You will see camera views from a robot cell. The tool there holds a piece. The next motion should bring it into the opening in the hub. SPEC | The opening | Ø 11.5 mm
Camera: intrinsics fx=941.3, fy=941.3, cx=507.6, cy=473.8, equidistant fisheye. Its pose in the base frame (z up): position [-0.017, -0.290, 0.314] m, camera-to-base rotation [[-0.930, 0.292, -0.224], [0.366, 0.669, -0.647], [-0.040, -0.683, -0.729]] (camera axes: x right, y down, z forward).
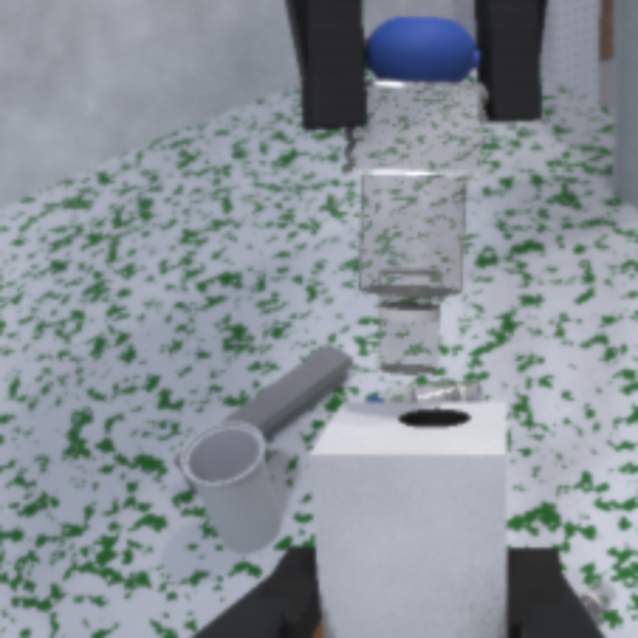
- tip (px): (407, 369)
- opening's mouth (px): (434, 418)
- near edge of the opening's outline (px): (435, 427)
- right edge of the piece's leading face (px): (436, 369)
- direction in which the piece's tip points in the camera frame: [-0.05, 0.95, 0.30]
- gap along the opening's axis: 7.9 mm
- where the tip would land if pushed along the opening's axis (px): (409, 415)
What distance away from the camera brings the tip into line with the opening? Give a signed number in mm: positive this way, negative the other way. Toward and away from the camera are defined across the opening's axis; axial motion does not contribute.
-2.1
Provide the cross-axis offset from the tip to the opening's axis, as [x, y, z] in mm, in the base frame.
[-3.6, 3.0, 0.6]
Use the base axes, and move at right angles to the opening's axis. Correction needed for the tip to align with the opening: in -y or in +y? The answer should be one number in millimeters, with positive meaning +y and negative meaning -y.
3.0
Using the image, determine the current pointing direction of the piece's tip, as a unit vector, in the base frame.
[0.26, 0.42, -0.87]
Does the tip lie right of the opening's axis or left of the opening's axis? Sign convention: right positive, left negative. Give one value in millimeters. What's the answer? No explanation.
-4.2
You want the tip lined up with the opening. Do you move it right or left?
right
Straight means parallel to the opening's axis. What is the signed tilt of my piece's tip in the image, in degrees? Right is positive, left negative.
-3.1°
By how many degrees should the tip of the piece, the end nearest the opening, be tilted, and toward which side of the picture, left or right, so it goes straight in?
3.1° to the right
